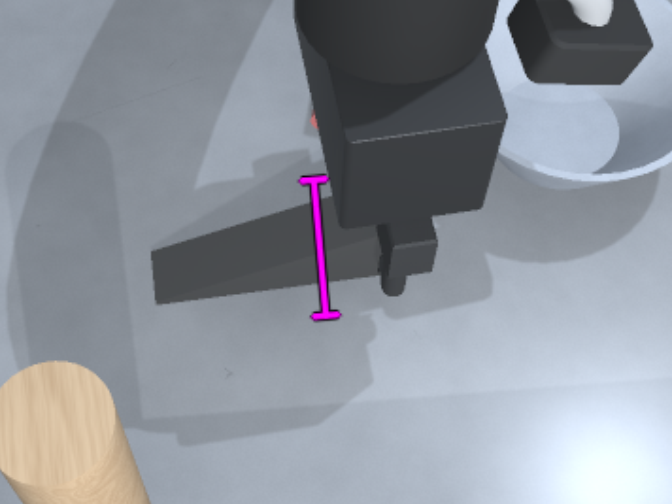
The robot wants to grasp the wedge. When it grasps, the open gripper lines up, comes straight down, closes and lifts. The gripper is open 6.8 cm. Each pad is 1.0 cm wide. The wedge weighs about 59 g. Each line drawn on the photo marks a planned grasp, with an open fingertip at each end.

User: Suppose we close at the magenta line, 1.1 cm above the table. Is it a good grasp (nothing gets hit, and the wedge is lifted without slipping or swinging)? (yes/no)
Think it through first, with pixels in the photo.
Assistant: Open fingertips: [313, 179] and [325, 315]
Way in: clear.
The fingers overlap it by 2.0 cm from their tips.
Width at the pads: 2.5 cm
Once gripped, the pads press on it about 5° from head-on.
Weight: about 59 g
Center of mass: [316, 242], 0.2 cm horizontally from the middle of where it's gripped
The pads can hold that.
Answer: yes
